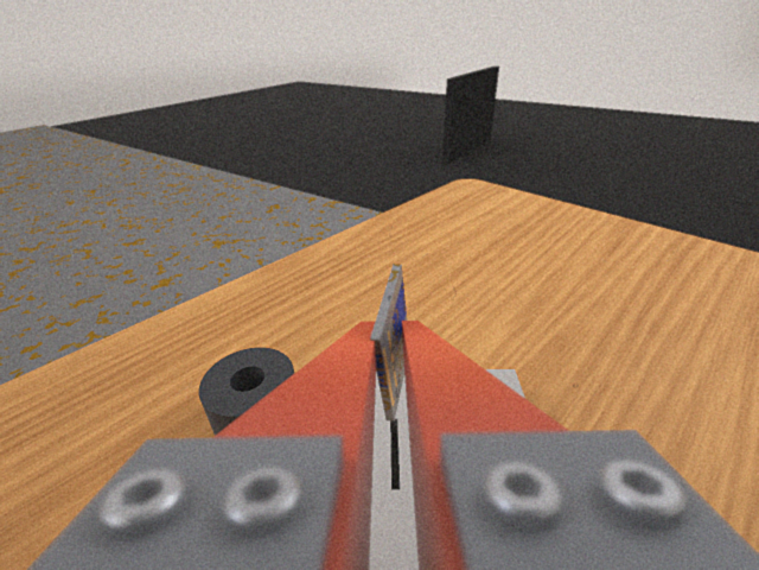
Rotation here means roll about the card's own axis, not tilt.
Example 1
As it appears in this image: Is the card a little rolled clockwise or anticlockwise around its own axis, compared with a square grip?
Clockwise
